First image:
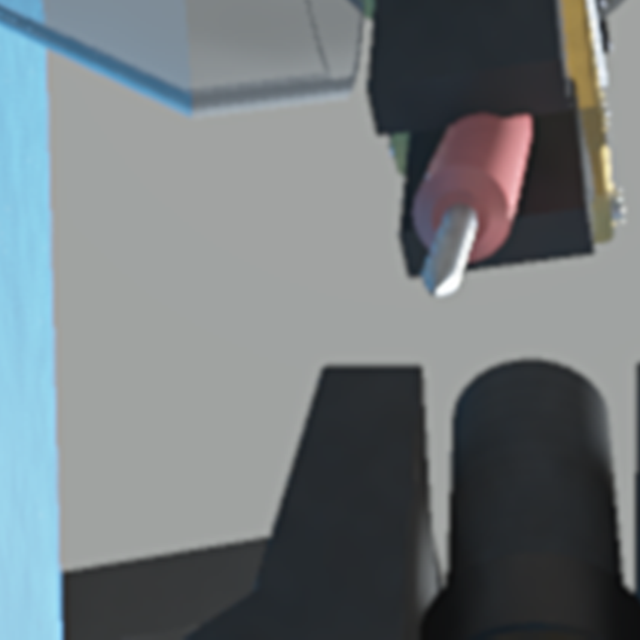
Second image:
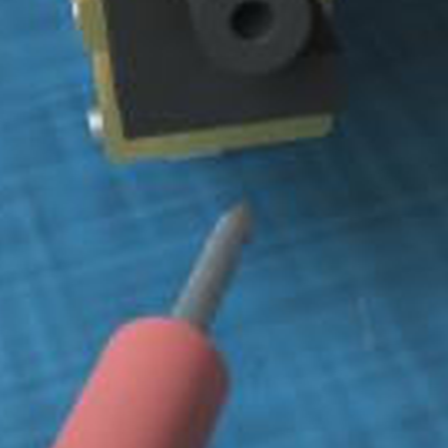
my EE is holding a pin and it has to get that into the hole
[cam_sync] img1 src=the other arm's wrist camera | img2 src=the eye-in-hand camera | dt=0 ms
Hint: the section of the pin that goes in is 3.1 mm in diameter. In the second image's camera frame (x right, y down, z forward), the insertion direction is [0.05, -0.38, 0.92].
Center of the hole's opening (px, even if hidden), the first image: [530, 422]
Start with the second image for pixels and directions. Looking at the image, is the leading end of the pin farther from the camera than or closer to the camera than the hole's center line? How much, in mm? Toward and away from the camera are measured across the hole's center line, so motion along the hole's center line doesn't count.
Farther, 6.9 mm
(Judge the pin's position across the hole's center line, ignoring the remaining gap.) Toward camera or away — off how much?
6.9 mm away from the camera.
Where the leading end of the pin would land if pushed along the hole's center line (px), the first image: [423, 470]
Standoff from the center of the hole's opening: 21.2 mm
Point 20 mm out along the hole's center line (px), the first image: [526, 257]
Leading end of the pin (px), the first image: [434, 293]
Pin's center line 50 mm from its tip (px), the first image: [477, 168]
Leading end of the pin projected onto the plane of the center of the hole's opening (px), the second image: [218, 98]
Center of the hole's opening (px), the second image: [253, 22]
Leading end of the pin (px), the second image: [247, 202]
